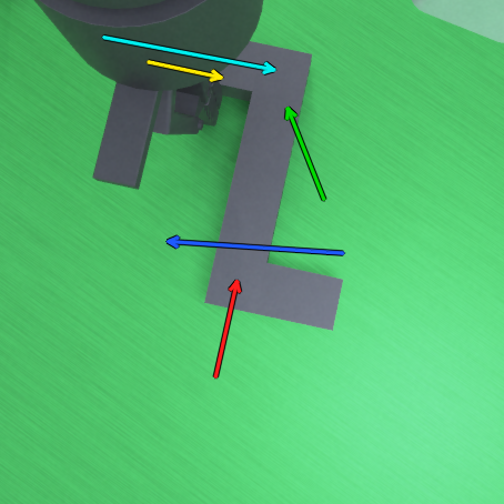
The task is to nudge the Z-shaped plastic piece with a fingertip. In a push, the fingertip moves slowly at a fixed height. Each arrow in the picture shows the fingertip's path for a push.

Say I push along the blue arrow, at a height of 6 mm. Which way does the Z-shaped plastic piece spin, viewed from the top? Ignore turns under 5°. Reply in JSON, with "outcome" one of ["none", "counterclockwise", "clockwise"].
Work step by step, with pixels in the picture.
The push goes from [342, 253] to [168, 241].
In the picture, it goes mostly left.
The center of mass is at [259, 179].
The push's line passes below the center of mass.
Pushing left, below the center of mass, turns it clockwise.
Answer: {"outcome": "clockwise"}
